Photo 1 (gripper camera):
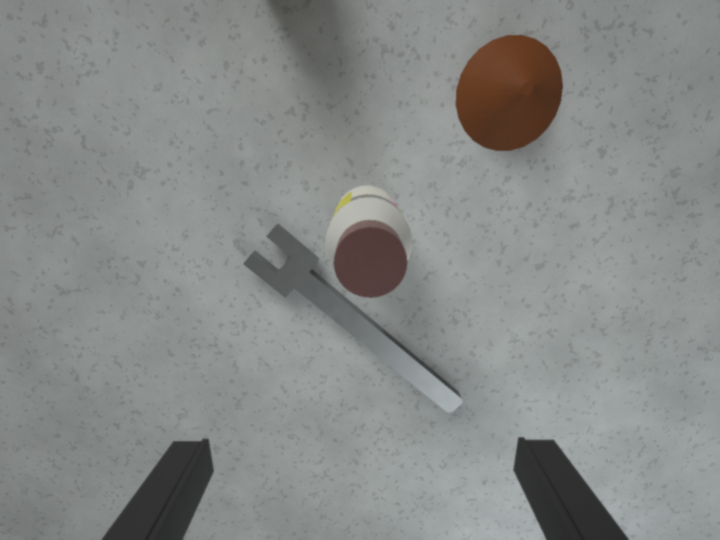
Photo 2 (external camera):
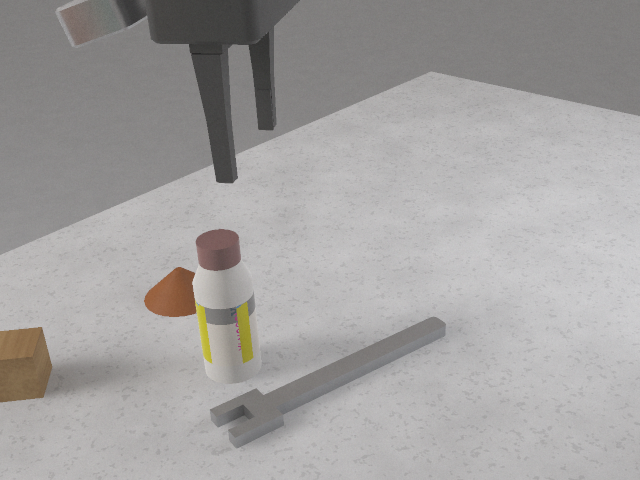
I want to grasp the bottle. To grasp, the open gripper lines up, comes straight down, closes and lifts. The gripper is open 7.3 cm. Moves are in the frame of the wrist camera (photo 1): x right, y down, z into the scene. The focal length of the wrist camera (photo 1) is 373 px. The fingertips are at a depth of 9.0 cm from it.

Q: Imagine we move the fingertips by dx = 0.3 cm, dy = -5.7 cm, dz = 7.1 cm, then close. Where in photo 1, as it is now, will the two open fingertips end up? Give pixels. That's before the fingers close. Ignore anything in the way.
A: (284, 241) and (453, 240)

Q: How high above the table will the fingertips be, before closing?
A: 8.1 cm

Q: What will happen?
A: It's held firmly, and lifts cleanly.

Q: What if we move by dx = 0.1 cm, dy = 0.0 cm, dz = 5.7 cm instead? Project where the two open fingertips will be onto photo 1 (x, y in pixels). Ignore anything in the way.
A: (270, 383) and (456, 382)

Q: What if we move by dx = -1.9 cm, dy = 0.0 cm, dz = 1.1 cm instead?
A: (156, 434) and (427, 433)

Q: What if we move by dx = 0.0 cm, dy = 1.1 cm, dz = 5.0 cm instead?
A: (264, 417) and (459, 416)

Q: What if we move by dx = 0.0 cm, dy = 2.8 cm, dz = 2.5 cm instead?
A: (244, 505) and (480, 504)

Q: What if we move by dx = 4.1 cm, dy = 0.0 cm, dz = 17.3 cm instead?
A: (367, 333) and (470, 332)

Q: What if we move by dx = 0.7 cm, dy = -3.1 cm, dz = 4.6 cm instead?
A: (281, 308) and (482, 306)

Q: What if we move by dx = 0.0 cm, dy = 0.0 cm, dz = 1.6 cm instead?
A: (234, 426) and (491, 425)

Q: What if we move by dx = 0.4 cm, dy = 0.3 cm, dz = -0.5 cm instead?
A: (222, 480) and (544, 478)
